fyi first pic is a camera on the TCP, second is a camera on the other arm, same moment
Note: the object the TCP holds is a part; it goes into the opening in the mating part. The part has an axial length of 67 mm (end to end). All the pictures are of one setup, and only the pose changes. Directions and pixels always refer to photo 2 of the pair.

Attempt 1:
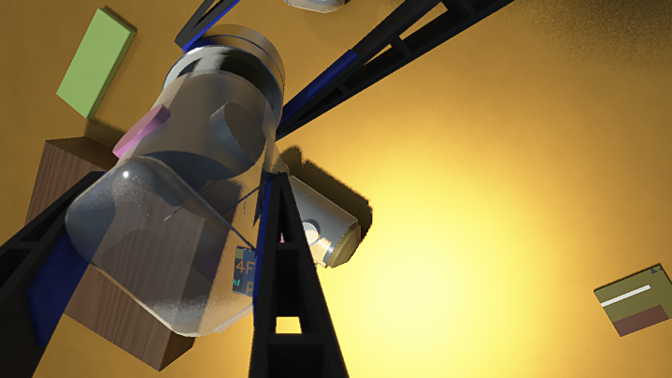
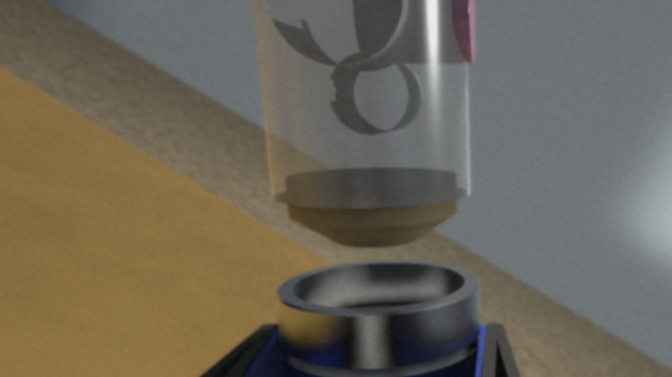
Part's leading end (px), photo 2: (376, 239)
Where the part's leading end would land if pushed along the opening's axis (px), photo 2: (379, 282)

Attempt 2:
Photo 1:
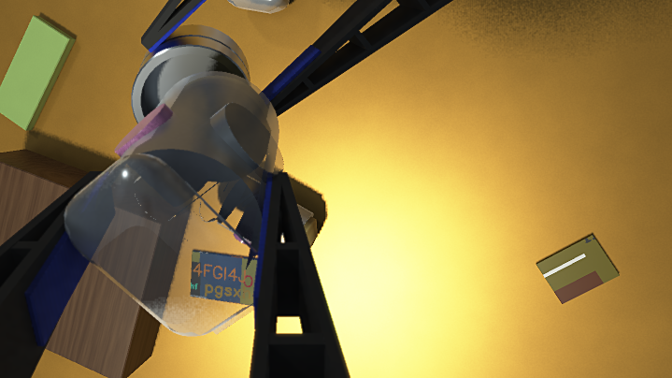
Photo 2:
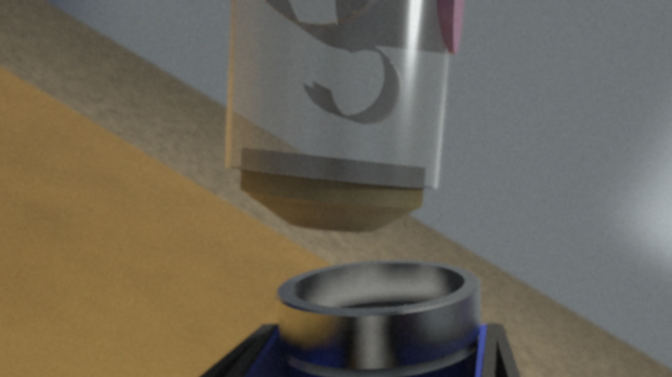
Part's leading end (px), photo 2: (332, 226)
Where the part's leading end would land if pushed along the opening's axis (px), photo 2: (337, 293)

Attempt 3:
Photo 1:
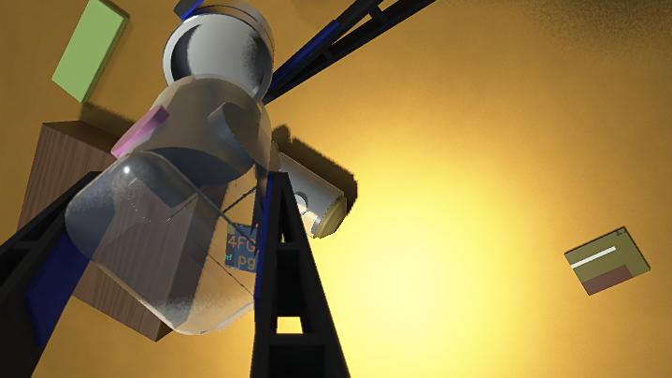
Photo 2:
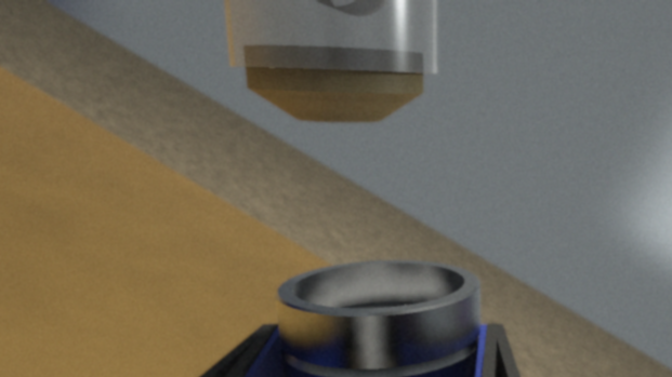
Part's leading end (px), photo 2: (339, 120)
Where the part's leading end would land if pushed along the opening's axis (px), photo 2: (350, 279)

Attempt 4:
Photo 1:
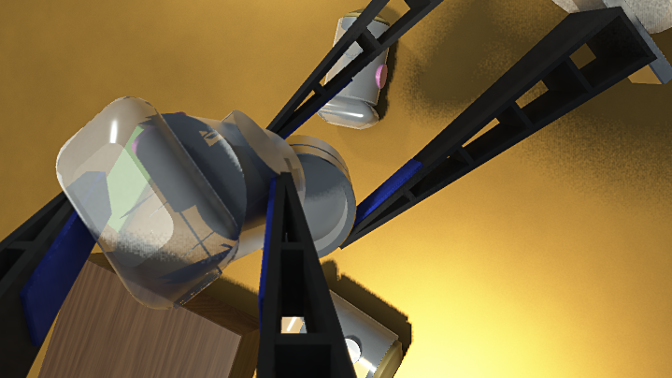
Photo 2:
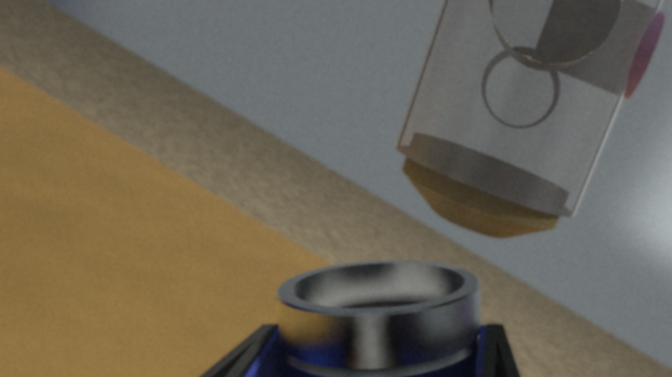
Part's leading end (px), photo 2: (470, 223)
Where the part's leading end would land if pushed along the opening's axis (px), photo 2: (471, 279)
